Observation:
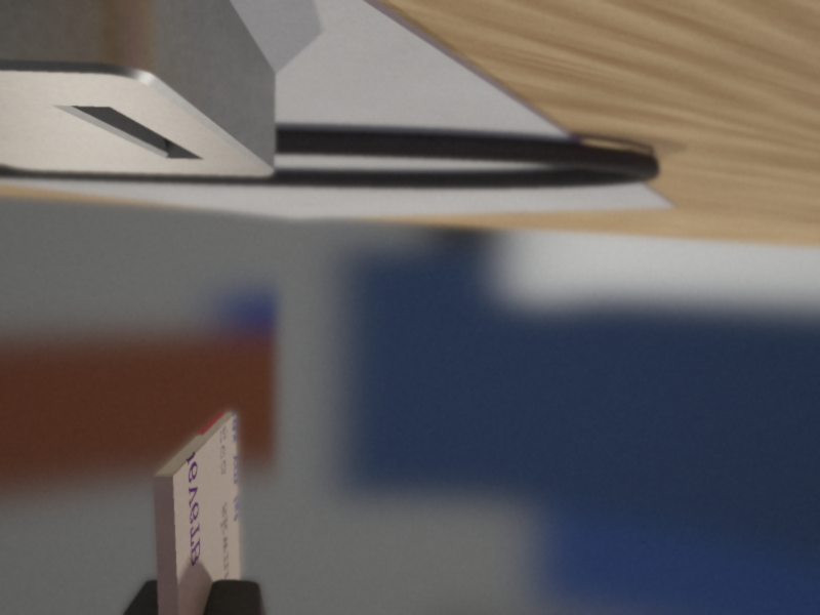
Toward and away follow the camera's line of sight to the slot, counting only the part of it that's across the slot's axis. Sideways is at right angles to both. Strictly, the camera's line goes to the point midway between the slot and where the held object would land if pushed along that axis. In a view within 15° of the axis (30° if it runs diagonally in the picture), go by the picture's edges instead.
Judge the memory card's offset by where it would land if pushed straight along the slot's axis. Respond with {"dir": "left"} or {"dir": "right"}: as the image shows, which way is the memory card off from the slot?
{"dir": "right"}

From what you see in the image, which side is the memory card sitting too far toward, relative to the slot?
The right

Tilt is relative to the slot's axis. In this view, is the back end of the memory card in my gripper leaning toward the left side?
No

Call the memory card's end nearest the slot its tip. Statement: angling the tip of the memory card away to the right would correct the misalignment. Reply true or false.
true

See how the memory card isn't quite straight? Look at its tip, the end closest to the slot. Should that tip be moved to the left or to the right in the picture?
Right
